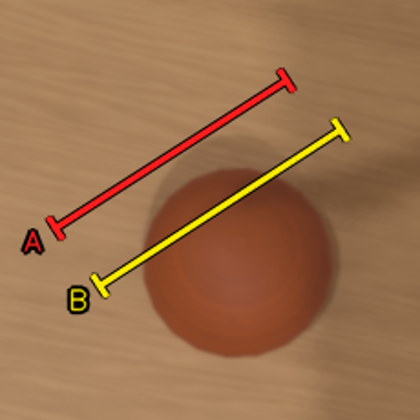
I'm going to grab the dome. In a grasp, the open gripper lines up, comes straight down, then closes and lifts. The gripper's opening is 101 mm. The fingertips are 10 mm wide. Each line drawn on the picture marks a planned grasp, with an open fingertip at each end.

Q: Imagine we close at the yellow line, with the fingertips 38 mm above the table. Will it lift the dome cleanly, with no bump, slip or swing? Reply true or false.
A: false
